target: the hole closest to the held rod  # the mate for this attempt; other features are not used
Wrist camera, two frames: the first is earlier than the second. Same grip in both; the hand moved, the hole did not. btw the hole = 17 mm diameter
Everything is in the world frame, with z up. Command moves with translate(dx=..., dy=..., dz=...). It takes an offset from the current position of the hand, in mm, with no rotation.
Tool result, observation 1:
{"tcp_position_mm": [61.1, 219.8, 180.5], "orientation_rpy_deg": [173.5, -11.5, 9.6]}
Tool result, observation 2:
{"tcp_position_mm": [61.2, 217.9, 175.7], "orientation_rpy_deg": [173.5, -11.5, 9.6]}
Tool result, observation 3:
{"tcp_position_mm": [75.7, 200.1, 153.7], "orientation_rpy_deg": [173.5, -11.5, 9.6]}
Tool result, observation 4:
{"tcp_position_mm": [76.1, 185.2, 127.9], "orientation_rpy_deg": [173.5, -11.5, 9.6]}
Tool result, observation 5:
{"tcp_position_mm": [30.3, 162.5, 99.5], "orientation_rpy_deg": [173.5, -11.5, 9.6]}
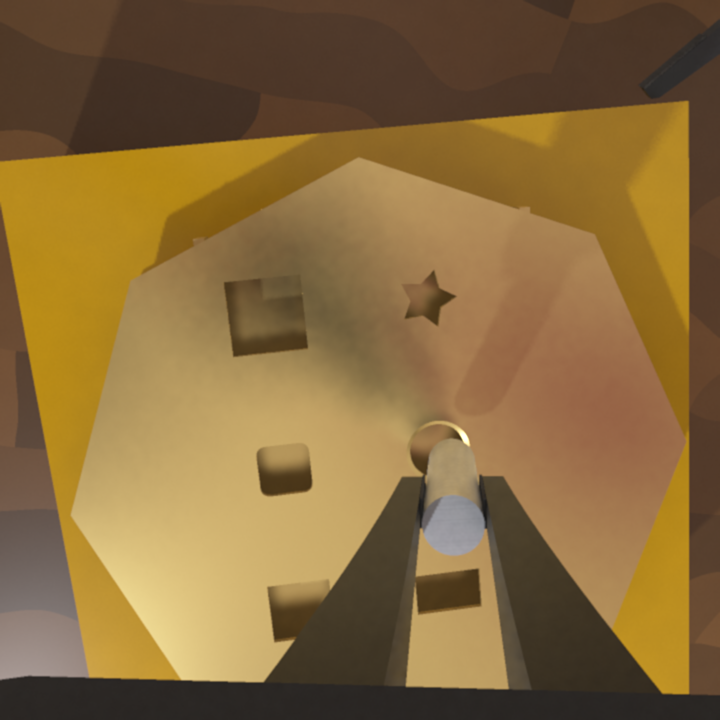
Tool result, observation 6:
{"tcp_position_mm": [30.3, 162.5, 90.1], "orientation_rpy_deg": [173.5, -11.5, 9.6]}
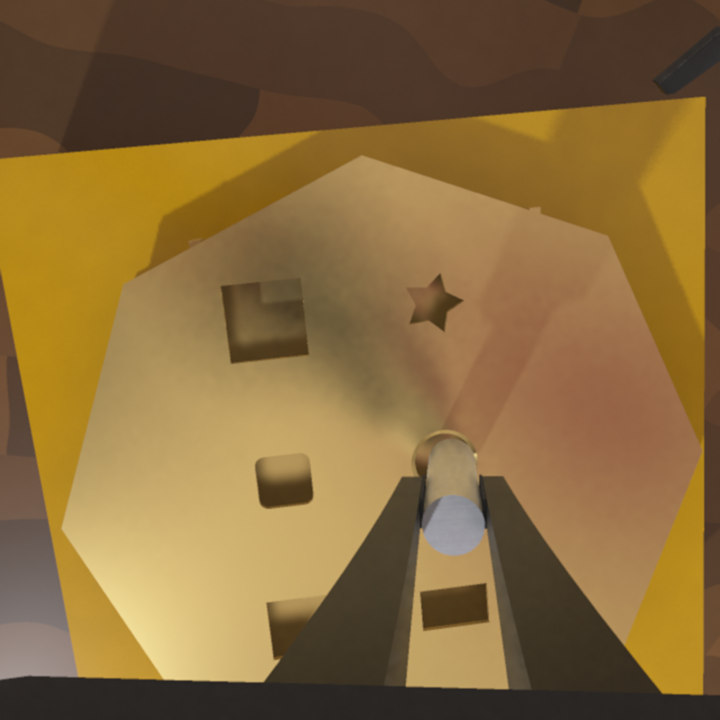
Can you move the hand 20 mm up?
translate(dx=0.0, dy=0.0, dz=20.0)
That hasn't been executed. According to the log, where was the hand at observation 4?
[76.1, 185.2, 127.9]
